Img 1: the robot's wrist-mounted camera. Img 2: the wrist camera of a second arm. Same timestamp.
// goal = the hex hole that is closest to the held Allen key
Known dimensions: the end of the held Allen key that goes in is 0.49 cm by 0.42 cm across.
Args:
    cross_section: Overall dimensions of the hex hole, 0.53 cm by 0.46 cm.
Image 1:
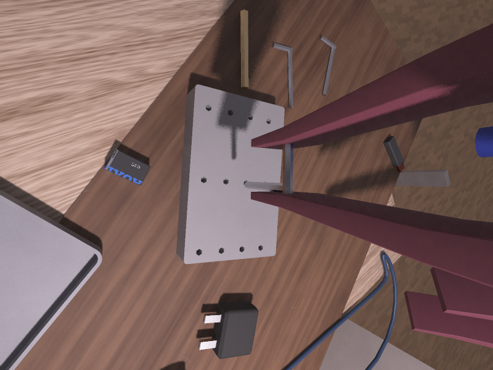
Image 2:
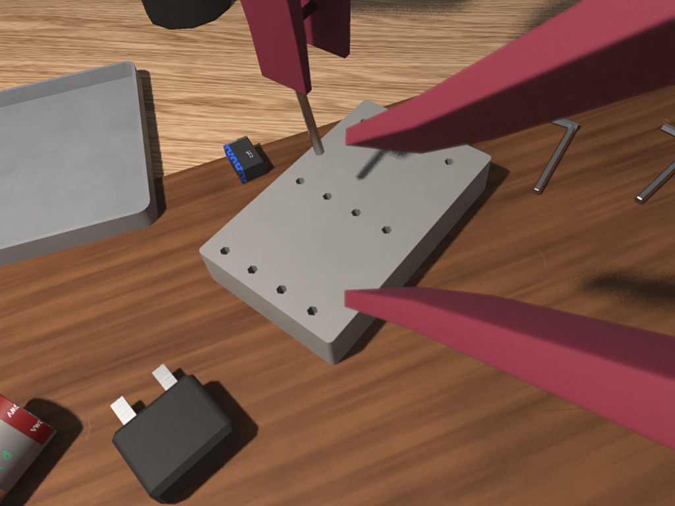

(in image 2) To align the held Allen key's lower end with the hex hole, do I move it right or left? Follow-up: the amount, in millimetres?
0.6 mm right
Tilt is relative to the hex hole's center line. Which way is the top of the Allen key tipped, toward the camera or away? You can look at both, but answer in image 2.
away
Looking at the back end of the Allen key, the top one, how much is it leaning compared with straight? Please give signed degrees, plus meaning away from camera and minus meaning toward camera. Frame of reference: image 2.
+7°
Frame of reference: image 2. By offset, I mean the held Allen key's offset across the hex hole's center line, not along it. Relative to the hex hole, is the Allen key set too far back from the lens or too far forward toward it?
Too far forward toward the lens, 2.4 mm.
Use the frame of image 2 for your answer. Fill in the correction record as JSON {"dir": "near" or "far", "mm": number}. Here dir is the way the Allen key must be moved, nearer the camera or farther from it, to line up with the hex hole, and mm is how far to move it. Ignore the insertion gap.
{"dir": "far", "mm": 2.4}
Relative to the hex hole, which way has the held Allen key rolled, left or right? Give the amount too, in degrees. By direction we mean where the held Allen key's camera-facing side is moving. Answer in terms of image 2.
Hard to tell from this view: probably between 13 deg left and 21 deg right. I'd look again from closer, or from another side.
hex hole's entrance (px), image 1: (225, 181)
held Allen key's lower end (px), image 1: (247, 185)
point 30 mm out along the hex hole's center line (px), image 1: (243, 181)
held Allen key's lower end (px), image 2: (320, 152)
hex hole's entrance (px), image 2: (327, 196)
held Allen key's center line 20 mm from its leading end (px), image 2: (308, 118)
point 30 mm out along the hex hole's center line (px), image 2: (321, 155)
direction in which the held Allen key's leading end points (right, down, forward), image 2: [0.24, 0.65, 0.72]
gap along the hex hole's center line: 34.1 mm
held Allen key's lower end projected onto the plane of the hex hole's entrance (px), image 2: (326, 200)
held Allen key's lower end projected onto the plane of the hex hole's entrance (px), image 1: (227, 184)
